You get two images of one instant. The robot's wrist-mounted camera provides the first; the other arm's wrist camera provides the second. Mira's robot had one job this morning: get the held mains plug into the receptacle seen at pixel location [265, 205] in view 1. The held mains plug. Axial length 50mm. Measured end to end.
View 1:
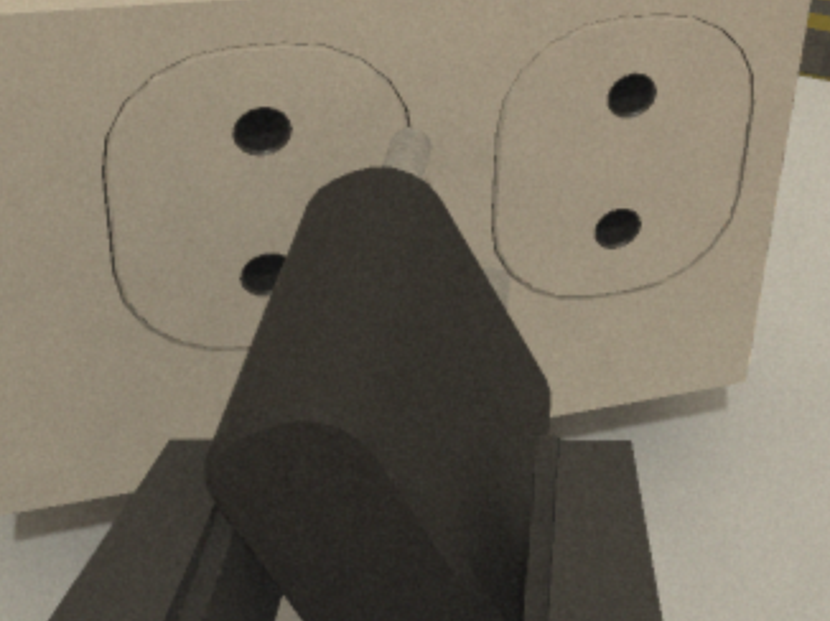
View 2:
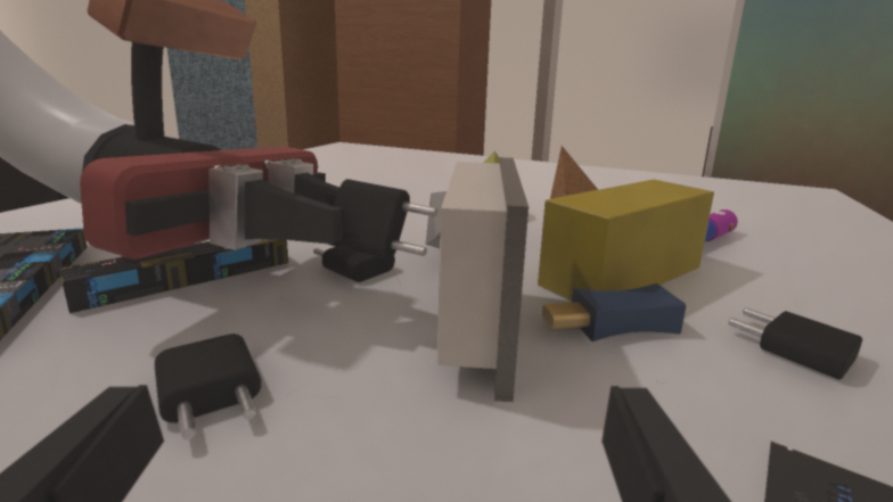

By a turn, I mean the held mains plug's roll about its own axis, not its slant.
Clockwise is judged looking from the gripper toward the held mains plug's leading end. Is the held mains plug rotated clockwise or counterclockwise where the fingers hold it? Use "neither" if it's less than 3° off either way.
counterclockwise
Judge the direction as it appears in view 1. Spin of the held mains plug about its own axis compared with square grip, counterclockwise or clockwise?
counterclockwise
